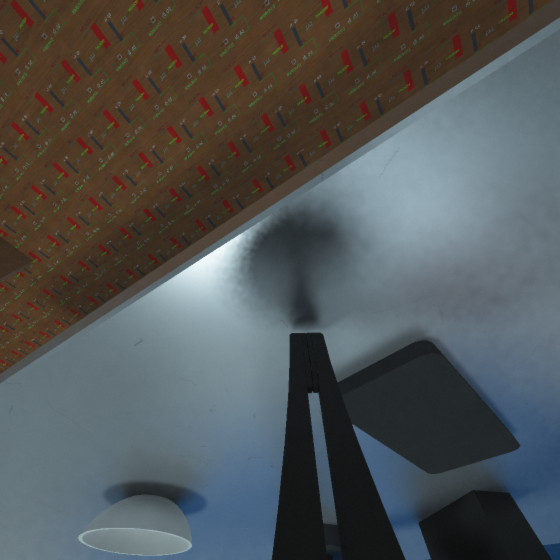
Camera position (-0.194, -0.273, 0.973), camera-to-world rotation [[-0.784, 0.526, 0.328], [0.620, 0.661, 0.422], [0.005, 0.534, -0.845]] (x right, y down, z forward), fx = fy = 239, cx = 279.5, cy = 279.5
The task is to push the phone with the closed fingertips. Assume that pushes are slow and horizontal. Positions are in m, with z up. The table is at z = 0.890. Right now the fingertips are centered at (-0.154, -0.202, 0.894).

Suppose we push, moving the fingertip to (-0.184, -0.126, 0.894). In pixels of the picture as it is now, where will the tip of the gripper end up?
(429, 388)

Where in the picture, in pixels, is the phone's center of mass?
(429, 421)

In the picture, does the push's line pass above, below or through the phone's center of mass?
Above it

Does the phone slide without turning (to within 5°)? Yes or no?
No
